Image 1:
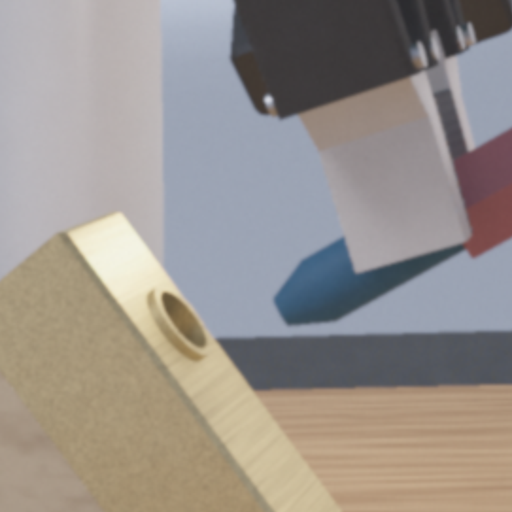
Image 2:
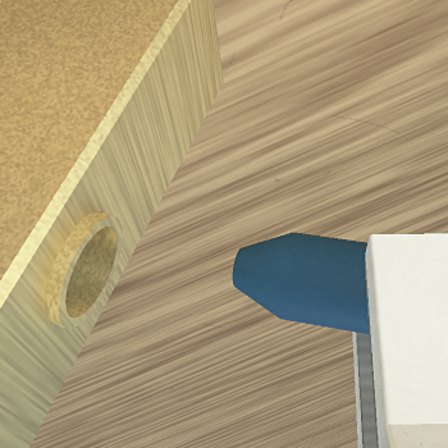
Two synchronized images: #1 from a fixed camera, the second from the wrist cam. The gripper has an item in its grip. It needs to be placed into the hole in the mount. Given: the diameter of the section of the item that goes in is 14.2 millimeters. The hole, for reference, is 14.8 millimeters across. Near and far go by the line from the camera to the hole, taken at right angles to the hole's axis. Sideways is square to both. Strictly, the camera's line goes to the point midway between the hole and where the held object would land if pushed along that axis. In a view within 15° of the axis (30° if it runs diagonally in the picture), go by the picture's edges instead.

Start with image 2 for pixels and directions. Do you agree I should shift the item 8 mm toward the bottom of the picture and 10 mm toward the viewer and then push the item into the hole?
No. Tilt the item's back end 10° toward the bottom of the picture and 6° away from the viewer, pivoting on its tip. Then make that move, and slide it straight in.
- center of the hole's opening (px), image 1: (183, 319)
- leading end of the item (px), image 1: (280, 312)
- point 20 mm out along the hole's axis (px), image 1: (258, 262)
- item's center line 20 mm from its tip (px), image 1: (370, 261)
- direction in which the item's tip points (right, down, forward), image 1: [-0.82, 0.45, 0.36]
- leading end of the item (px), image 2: (239, 267)
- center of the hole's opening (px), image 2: (92, 271)
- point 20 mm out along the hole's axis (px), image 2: (210, 315)
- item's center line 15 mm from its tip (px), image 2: (326, 281)
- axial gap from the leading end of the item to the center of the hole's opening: 20 mm
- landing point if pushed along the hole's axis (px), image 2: (134, 230)
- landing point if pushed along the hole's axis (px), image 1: (205, 368)

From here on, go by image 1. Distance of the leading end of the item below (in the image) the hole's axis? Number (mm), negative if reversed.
11

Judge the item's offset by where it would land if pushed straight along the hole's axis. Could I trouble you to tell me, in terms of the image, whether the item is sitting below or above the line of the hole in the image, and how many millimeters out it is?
Below, 11 mm
